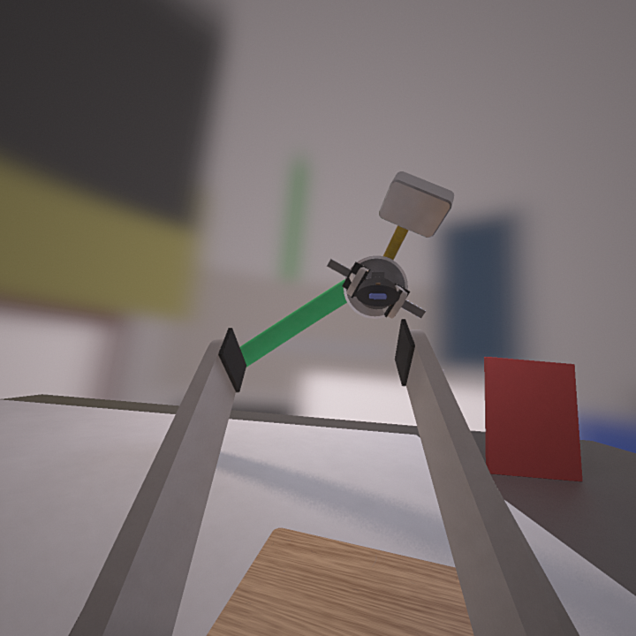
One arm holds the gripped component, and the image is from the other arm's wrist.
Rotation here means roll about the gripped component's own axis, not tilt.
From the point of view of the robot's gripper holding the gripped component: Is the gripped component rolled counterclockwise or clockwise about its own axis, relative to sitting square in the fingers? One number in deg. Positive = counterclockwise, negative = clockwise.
-27
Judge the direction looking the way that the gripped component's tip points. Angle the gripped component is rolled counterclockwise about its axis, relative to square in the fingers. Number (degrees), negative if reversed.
-27
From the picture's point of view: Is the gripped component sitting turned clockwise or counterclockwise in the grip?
counterclockwise
